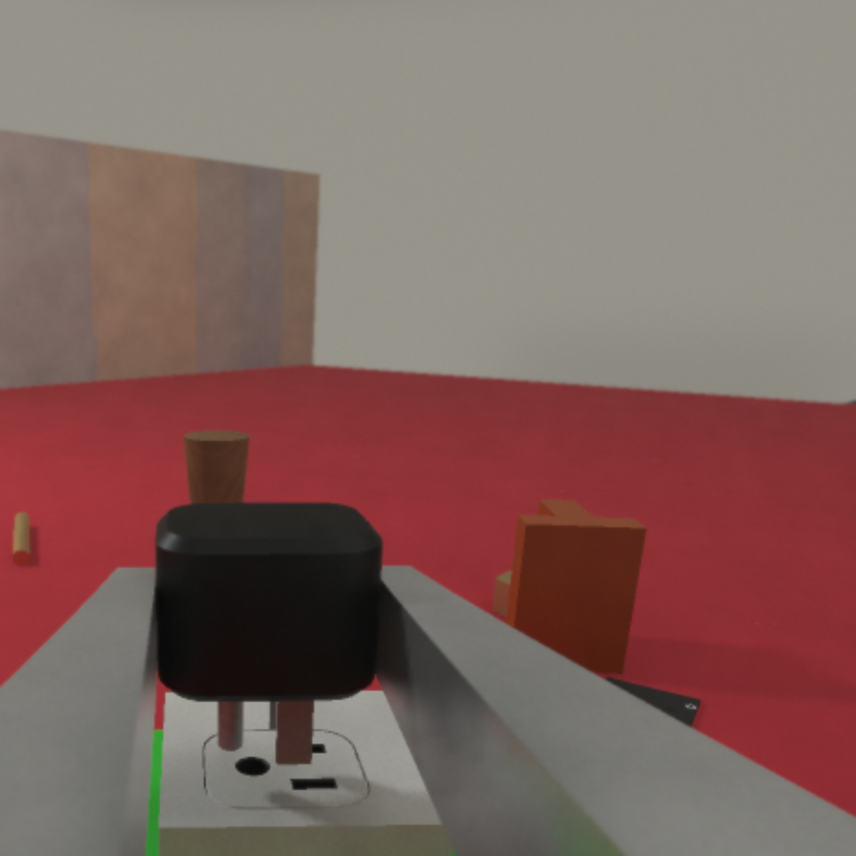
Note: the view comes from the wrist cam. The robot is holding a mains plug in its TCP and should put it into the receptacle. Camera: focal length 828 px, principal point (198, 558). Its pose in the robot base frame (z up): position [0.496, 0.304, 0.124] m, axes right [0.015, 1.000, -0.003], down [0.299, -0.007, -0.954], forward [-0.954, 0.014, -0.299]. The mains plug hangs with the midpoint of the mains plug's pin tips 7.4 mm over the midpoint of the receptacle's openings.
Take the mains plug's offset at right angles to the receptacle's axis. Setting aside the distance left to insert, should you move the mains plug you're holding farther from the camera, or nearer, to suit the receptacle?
Farther
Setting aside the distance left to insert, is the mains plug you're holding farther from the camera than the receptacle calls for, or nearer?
Nearer
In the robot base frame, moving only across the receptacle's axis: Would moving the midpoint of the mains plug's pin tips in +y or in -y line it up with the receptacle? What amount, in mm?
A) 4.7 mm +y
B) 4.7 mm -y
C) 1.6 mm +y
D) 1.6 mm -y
A
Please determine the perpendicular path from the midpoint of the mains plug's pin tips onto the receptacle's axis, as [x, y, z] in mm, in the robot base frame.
[-5.0, 4.7, 0.0]
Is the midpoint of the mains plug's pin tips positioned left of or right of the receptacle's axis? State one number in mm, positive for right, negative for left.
-4.1
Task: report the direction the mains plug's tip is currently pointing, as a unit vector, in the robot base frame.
[0.00, 0.00, -1.00]
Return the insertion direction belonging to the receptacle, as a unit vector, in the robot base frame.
[0.00, 0.00, -1.00]
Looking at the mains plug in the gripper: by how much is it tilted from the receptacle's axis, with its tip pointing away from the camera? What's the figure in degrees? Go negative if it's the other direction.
0
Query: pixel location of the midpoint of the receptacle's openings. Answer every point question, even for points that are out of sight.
(282, 765)
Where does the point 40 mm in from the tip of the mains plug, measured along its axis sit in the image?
(265, 539)
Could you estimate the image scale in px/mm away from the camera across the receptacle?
2.8
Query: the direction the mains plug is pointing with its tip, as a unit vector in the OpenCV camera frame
[0.01, 0.95, 0.30]
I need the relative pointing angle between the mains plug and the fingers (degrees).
90 degrees
